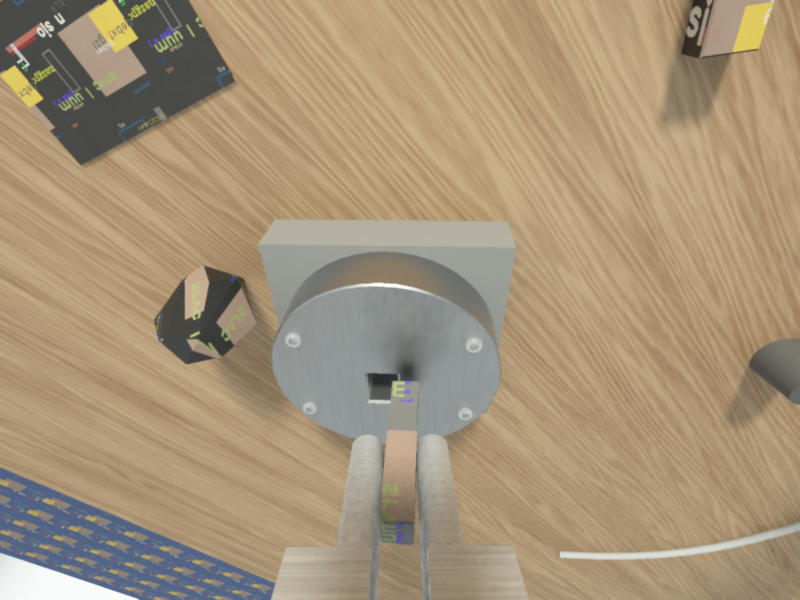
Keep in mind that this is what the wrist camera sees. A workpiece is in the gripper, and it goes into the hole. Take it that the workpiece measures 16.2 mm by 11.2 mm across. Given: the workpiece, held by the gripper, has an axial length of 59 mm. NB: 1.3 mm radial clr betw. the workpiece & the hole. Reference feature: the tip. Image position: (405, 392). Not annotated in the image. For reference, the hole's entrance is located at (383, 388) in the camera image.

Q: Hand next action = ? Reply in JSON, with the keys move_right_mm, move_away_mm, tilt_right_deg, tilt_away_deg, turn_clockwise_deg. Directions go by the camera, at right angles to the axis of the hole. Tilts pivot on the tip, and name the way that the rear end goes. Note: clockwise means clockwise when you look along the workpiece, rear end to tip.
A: {"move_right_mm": -10.3, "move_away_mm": 5.2, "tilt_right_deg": 0, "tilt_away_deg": 0, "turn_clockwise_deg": 0}

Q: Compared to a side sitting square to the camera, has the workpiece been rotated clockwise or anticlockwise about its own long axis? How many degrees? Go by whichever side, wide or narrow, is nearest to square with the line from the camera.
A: Anticlockwise, 3 degrees

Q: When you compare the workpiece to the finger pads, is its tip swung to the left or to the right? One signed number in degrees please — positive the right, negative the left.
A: +4
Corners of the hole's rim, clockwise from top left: (366, 374), (397, 375), (398, 402), (369, 401)
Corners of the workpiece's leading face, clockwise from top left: (394, 380), (417, 381), (417, 403), (394, 403)
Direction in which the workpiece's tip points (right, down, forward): [0.06, -0.60, 0.79]
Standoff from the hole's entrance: 5 mm
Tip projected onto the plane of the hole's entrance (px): (406, 383)
